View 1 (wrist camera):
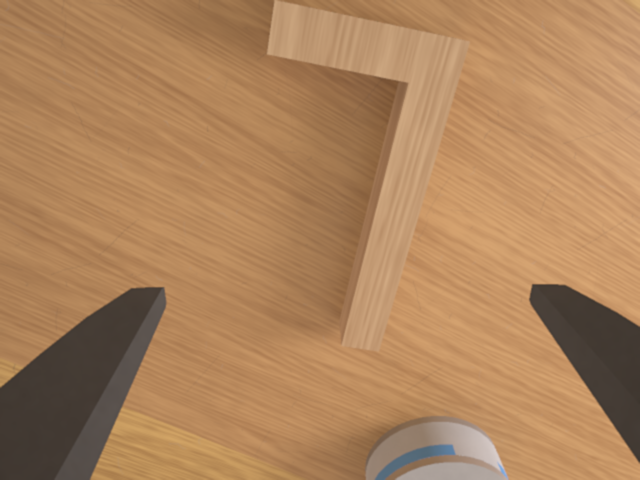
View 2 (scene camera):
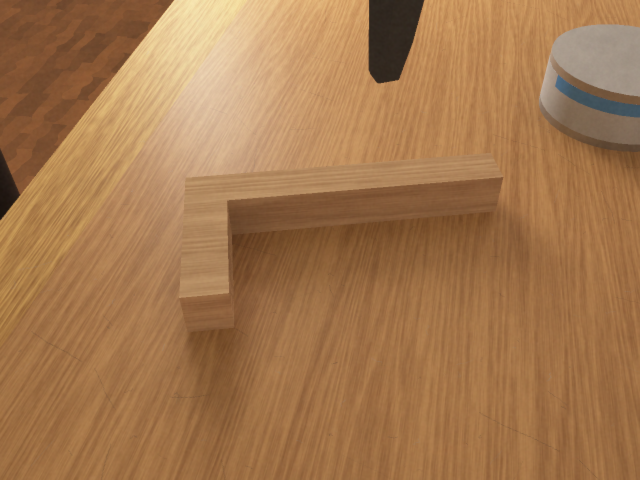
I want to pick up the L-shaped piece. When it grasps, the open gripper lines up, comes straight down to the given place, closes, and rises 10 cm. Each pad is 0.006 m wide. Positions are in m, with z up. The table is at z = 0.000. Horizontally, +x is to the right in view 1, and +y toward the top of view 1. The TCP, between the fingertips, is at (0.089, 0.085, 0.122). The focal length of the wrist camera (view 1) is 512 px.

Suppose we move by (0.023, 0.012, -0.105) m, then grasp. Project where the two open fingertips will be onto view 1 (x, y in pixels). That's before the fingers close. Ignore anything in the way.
(275, 146) and (493, 145)

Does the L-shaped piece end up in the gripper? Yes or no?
Yes
